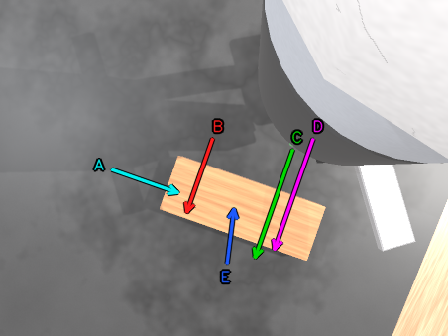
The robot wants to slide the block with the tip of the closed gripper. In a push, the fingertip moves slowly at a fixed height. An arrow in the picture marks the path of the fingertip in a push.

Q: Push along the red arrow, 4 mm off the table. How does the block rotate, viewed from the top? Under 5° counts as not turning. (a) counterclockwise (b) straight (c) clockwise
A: a

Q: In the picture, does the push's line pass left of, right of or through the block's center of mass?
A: Left of it

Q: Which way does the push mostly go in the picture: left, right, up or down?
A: down
